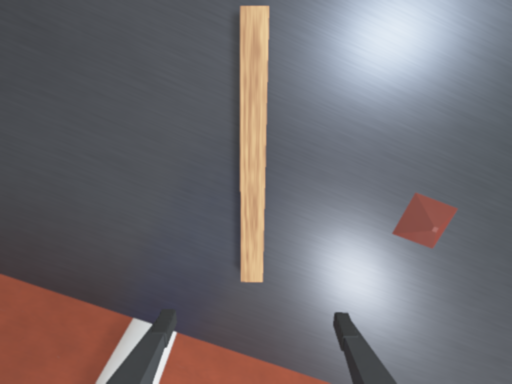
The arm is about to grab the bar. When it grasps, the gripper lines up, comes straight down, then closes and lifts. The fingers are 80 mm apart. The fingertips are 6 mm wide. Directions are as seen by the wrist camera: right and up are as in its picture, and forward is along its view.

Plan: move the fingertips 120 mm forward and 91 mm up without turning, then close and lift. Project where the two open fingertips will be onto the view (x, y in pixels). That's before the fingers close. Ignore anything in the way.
(211, 162) and (298, 163)

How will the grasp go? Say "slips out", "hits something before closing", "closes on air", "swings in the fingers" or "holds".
holds
